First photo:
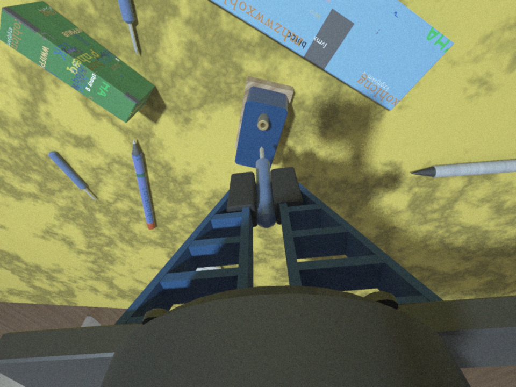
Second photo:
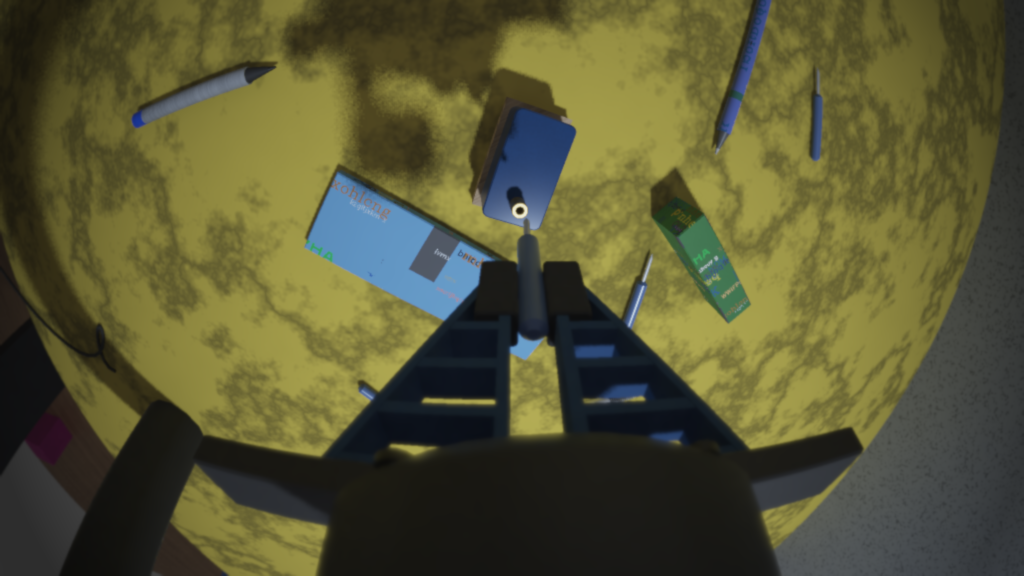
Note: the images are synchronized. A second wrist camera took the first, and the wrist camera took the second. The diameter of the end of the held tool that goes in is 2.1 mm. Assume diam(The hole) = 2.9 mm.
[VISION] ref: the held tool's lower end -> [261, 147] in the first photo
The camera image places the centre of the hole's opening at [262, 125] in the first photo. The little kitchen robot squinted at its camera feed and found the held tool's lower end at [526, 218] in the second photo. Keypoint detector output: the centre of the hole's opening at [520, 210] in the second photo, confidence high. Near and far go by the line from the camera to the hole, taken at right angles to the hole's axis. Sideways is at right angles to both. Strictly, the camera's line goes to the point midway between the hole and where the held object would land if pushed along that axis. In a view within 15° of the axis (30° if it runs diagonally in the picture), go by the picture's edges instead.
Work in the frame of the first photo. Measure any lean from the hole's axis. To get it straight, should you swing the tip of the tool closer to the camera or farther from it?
closer

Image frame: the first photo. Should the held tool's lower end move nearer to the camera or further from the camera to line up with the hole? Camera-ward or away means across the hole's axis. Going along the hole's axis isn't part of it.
nearer

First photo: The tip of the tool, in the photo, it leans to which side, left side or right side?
left

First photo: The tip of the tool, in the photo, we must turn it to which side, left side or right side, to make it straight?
right
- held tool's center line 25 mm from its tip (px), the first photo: [263, 172]
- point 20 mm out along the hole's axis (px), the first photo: [260, 145]
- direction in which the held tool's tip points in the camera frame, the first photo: [0.00, -0.58, 0.81]
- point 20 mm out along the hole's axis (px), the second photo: [527, 228]
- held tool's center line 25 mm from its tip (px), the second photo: [528, 255]
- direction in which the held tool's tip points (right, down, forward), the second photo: [0.00, -0.58, 0.81]
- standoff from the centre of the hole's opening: 17.4 mm
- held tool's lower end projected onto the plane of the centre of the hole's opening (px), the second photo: [519, 203]
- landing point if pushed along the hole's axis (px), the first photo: [263, 130]

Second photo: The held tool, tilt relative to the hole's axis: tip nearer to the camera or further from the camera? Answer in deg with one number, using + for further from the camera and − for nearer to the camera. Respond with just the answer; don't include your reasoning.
-3

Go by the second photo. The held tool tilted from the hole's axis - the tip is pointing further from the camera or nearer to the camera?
nearer
